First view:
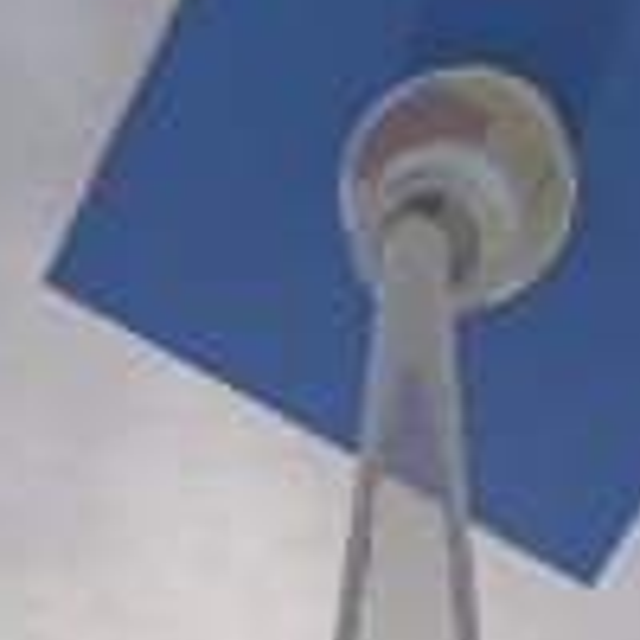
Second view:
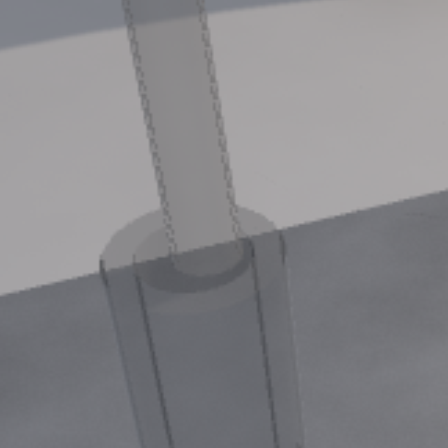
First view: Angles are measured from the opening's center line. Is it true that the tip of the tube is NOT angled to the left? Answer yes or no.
no

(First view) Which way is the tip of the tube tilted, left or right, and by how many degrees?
Left, 4 degrees

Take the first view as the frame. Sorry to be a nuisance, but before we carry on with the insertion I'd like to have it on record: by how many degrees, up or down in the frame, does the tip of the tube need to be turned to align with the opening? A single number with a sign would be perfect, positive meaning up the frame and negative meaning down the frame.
-3°

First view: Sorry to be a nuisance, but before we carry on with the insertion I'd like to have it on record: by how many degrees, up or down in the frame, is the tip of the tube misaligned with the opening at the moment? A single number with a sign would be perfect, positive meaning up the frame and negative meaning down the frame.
+3°

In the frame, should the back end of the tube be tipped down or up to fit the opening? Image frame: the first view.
up

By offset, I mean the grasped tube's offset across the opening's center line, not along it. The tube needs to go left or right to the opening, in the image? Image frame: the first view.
Right

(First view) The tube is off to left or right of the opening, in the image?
Left
